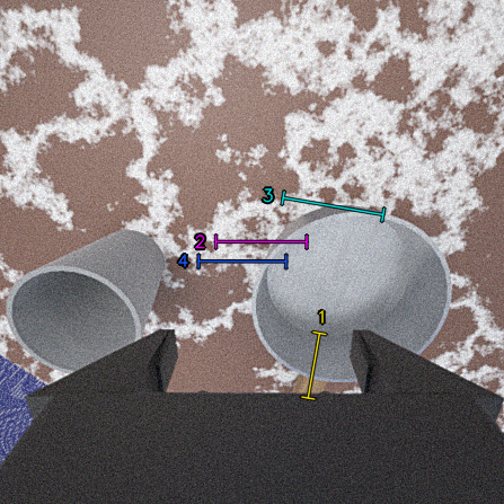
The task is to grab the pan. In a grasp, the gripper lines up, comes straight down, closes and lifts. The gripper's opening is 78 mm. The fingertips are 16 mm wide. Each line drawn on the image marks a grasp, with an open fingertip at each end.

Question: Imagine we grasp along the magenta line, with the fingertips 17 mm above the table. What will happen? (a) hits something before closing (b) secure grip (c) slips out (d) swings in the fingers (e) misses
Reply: d
